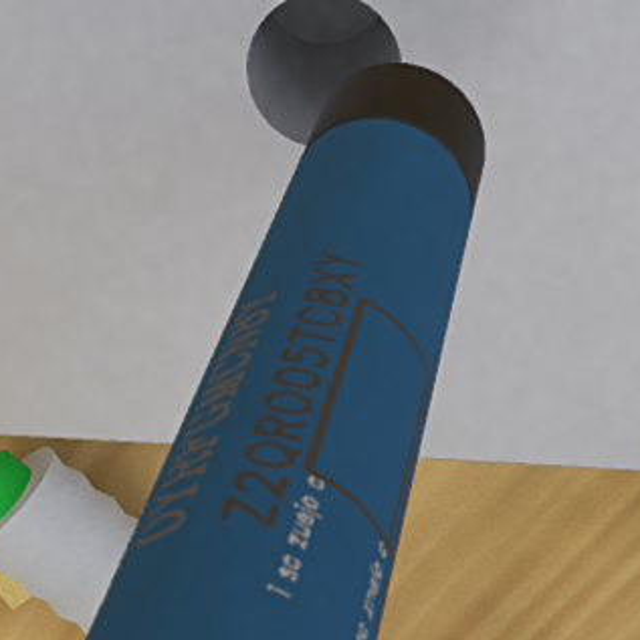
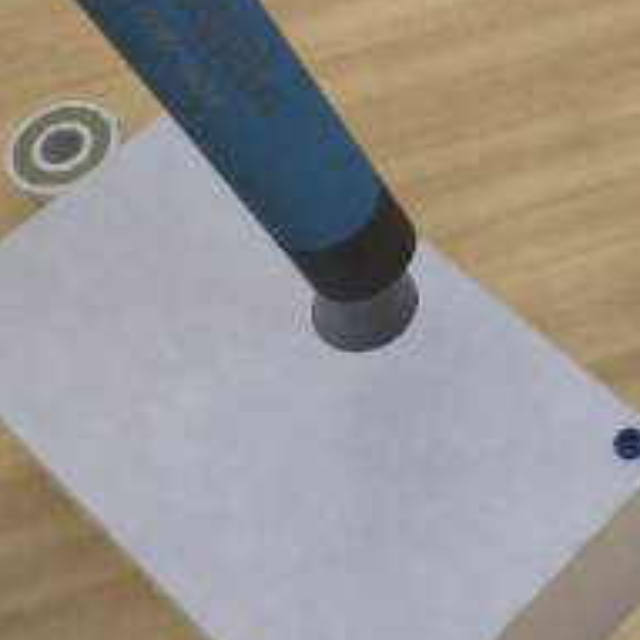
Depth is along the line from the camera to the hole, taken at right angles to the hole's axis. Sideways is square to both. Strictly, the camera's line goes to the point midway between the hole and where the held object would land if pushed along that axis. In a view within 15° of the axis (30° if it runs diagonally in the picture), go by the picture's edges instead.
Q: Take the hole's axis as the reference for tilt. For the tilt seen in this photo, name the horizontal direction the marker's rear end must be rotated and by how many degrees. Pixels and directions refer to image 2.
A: Right, 6°
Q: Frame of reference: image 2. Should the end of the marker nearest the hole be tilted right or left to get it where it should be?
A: left
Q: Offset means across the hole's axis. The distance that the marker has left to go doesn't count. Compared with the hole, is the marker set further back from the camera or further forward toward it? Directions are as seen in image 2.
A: Further forward
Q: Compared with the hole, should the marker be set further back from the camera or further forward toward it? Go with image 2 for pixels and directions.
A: Further back
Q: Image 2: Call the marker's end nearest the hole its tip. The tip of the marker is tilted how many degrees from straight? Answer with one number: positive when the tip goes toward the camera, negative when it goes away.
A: +9°
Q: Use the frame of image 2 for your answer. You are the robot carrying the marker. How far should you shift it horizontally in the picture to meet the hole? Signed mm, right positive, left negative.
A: -3.5 mm
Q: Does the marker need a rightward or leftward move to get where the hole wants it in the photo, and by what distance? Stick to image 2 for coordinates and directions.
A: Leftward, 3.5 mm
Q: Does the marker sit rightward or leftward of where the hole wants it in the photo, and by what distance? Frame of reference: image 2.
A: Rightward, 3.5 mm
